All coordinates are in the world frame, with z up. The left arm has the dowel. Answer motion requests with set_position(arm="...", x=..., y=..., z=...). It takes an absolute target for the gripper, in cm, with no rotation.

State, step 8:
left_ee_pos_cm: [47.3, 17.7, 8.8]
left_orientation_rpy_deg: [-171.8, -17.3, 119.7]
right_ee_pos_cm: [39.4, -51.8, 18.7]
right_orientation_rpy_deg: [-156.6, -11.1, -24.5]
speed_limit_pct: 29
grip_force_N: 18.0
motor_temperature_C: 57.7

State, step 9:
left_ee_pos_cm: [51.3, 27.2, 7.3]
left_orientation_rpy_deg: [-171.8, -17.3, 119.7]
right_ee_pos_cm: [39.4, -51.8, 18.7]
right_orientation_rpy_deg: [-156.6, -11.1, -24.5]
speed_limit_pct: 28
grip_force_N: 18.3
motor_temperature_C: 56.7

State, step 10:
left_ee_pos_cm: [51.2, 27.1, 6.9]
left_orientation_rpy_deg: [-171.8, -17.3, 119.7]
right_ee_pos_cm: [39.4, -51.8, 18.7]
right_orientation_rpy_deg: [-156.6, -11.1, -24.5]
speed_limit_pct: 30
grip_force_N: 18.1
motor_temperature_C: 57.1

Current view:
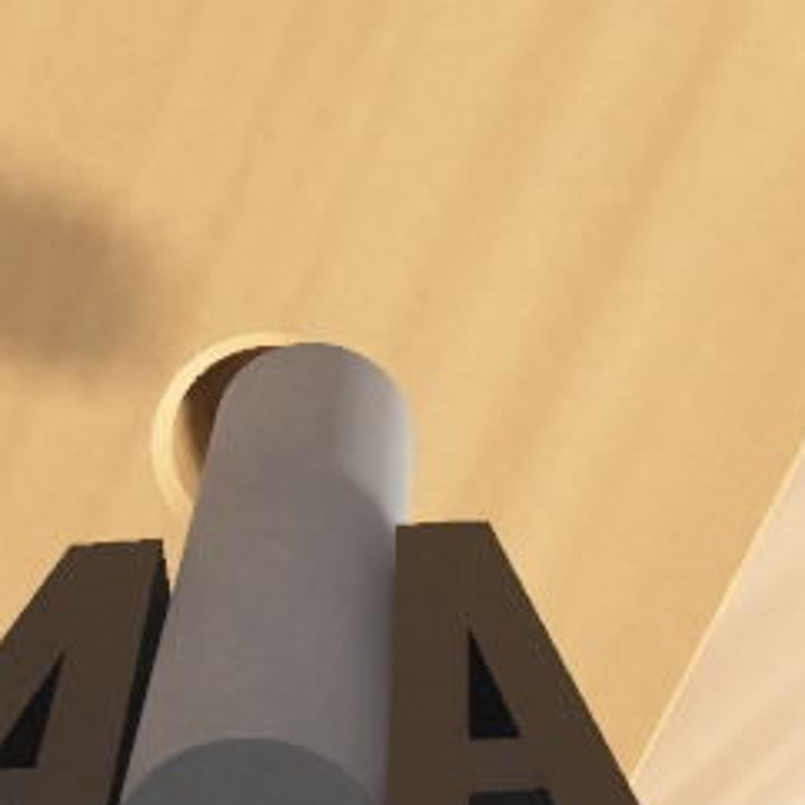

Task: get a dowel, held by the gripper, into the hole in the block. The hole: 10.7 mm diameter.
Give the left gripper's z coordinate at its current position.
6.9
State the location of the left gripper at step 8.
[47.3, 17.7, 8.8]
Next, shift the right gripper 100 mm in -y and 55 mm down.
set_position(arm="right", x=39.4, y=-61.8, z=13.2)
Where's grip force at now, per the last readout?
18.1 N
